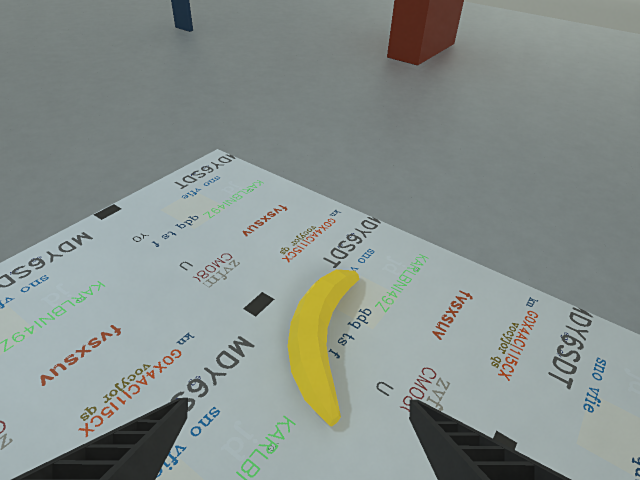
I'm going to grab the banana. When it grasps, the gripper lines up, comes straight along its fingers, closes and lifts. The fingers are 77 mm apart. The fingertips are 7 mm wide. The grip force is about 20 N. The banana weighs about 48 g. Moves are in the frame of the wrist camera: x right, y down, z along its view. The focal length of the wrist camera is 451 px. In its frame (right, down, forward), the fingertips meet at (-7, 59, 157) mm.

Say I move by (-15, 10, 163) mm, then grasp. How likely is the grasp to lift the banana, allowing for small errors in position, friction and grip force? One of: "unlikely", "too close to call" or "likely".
likely
